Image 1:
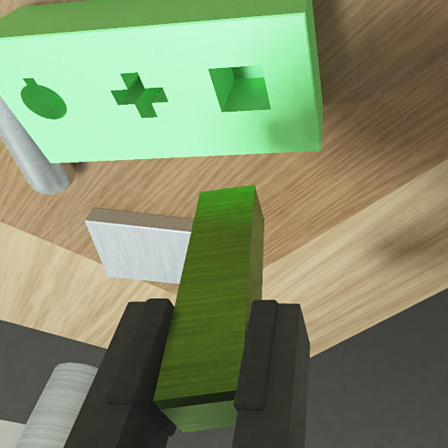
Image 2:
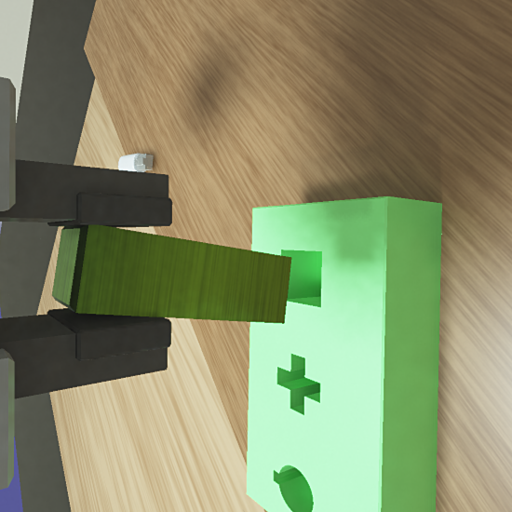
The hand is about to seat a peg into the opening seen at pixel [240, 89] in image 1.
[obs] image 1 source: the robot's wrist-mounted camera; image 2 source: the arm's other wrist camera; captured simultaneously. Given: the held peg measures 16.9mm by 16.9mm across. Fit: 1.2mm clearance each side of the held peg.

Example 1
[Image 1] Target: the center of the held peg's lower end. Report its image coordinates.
(233, 203)

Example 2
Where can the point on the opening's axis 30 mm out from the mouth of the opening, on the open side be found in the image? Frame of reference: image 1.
(221, 145)

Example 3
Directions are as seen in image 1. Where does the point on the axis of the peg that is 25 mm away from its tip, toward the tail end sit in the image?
(225, 276)

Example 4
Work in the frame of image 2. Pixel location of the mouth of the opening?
(299, 276)

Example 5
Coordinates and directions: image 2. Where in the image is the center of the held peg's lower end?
(268, 287)

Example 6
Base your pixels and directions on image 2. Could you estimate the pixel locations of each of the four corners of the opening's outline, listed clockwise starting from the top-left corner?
(281, 249), (322, 251), (320, 307), (279, 299)

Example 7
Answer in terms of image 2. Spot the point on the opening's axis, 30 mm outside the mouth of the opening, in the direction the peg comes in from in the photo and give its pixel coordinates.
(234, 279)

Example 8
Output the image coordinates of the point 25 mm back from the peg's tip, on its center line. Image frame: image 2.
(191, 278)

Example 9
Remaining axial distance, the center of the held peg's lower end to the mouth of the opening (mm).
34.9 mm

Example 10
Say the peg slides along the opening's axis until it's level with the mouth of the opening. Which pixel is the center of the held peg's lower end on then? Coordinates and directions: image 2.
(350, 282)

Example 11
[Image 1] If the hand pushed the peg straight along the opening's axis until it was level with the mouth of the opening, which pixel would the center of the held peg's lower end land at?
(252, 133)

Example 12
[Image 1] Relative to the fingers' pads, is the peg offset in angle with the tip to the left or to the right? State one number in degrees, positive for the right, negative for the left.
-8

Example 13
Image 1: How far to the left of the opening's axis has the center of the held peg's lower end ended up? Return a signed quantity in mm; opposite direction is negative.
-8.8

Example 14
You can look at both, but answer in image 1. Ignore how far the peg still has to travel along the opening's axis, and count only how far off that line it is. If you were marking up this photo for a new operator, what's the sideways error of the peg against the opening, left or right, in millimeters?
Right, 8.8 mm

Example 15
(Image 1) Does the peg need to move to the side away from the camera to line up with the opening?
No

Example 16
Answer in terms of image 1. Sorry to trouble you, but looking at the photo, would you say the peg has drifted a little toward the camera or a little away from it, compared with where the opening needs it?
away

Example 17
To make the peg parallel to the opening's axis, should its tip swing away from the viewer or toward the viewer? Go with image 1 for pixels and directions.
Toward

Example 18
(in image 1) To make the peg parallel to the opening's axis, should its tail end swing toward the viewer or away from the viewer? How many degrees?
4° away

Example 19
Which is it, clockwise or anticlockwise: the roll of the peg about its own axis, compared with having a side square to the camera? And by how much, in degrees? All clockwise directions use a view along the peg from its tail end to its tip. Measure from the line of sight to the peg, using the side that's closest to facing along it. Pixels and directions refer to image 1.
17° anticlockwise
